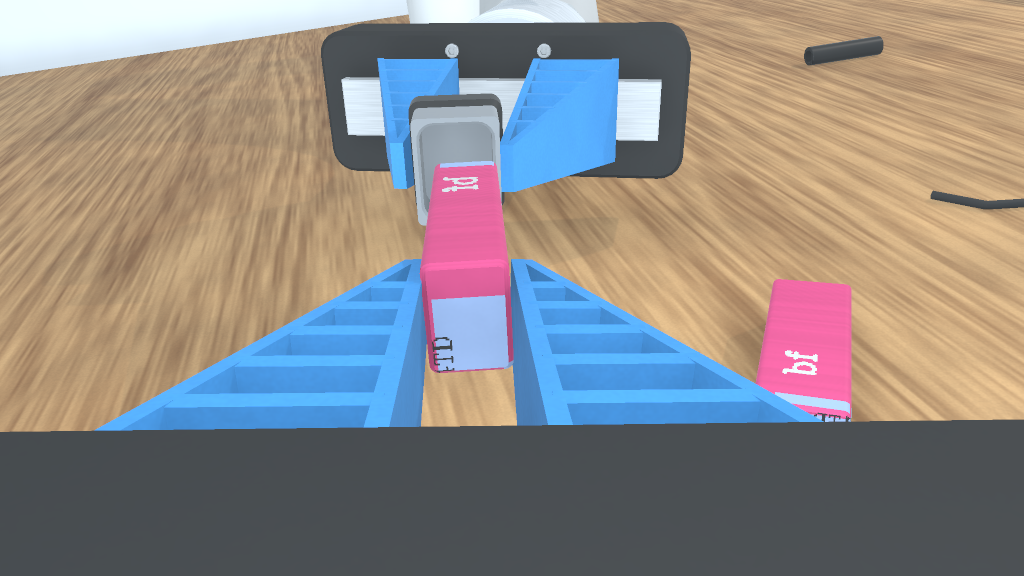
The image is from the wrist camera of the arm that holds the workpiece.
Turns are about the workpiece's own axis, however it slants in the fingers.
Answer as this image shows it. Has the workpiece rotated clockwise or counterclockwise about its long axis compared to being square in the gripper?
Counterclockwise
